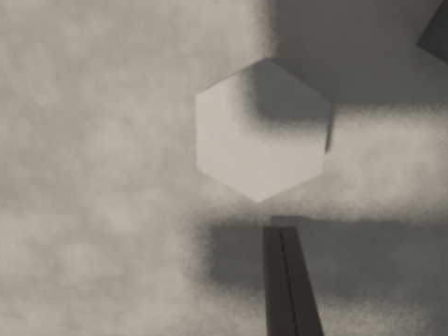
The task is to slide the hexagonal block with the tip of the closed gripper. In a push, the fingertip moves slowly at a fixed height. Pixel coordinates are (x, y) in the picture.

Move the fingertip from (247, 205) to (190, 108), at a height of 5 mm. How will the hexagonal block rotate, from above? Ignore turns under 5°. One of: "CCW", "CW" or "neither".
CW

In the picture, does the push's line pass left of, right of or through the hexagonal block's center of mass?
Left of it

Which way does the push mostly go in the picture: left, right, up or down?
up
